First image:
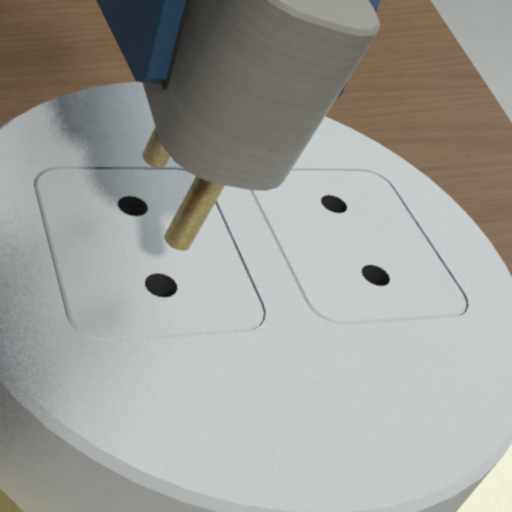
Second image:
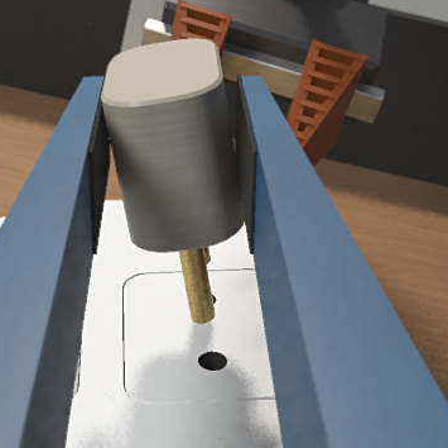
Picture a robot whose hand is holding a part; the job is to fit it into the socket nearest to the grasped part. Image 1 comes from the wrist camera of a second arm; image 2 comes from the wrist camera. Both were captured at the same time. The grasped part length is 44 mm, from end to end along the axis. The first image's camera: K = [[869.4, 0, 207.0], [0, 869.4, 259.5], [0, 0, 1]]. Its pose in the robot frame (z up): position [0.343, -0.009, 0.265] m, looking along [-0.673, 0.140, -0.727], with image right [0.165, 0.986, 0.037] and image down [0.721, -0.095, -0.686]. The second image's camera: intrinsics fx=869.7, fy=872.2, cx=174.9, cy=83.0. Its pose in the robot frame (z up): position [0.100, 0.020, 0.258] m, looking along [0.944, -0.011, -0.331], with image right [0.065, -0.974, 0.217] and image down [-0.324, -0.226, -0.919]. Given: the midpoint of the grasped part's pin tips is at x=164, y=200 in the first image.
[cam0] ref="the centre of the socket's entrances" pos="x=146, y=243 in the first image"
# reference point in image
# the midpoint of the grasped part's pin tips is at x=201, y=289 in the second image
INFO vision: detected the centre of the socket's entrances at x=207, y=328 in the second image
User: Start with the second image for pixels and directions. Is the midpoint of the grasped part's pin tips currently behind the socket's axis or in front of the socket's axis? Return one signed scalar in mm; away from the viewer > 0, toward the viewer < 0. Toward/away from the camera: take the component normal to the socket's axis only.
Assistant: -0.6
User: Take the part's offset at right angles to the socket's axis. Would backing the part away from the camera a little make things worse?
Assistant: No
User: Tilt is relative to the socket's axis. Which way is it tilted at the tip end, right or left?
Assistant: right
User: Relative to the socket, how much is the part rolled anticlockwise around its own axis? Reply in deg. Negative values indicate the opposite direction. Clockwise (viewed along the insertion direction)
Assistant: -3
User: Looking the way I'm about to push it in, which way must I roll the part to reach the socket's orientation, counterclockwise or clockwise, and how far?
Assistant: Counterclockwise, 3°.
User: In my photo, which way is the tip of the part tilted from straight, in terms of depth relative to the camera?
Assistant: Toward the camera
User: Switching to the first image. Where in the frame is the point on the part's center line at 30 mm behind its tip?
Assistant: x=245, y=44
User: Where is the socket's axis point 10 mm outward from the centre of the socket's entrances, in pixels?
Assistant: x=159, y=198
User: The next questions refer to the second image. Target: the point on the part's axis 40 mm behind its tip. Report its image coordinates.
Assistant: x=165, y=89
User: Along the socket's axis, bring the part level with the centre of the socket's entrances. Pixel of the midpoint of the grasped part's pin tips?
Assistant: x=201, y=330
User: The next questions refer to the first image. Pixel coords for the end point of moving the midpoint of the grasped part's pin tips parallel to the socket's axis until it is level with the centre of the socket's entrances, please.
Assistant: x=152, y=241
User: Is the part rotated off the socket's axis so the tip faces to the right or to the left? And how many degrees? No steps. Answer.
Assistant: left, 9 degrees
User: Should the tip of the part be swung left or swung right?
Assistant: It should be swung right.
